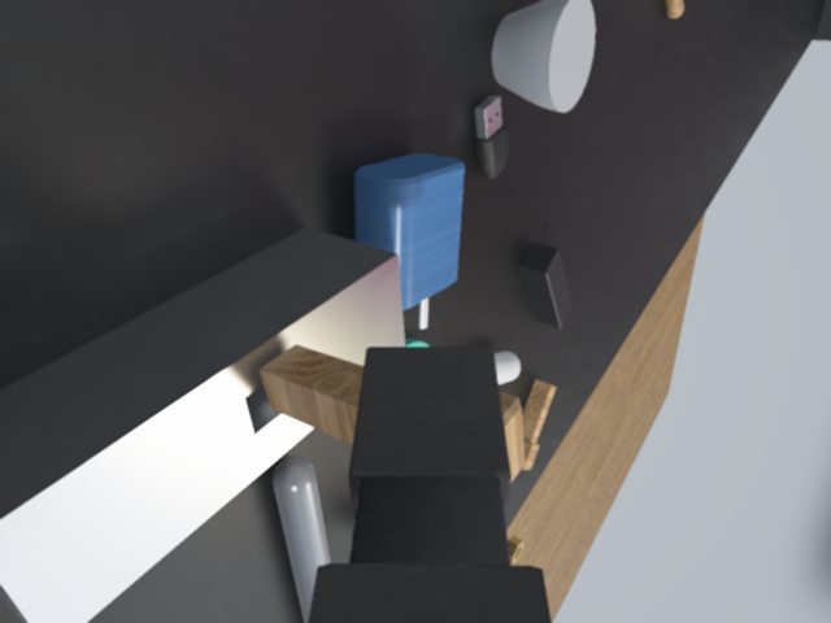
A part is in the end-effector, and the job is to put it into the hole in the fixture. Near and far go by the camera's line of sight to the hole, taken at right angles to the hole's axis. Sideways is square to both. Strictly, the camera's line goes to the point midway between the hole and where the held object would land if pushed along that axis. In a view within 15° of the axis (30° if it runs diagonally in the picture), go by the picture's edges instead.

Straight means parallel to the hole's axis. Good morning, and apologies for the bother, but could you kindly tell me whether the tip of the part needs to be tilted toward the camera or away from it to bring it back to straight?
Toward
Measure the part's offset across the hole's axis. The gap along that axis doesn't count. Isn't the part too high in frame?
Yes
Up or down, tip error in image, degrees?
Down 4°
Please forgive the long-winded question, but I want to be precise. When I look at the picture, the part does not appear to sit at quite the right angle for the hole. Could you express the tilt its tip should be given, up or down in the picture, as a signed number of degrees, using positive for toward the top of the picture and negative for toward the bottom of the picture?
+4°
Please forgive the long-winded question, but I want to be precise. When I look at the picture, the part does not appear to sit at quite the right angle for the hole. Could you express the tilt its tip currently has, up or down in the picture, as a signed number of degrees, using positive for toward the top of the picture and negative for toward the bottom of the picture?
-4°
